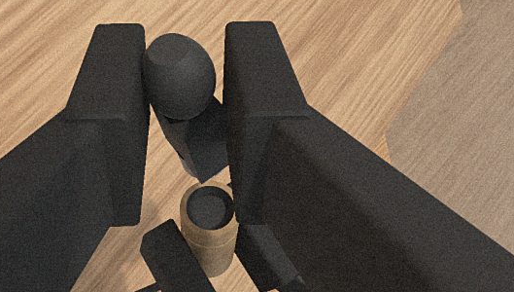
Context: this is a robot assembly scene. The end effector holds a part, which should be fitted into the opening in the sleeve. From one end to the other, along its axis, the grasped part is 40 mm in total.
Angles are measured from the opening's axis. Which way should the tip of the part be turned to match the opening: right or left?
Left
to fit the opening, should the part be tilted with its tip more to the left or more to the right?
left
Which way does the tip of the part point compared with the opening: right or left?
Right
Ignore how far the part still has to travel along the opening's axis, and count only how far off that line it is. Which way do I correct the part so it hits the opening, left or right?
right
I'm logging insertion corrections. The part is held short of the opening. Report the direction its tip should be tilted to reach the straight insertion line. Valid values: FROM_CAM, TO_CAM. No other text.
TO_CAM
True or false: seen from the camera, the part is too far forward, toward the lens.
False
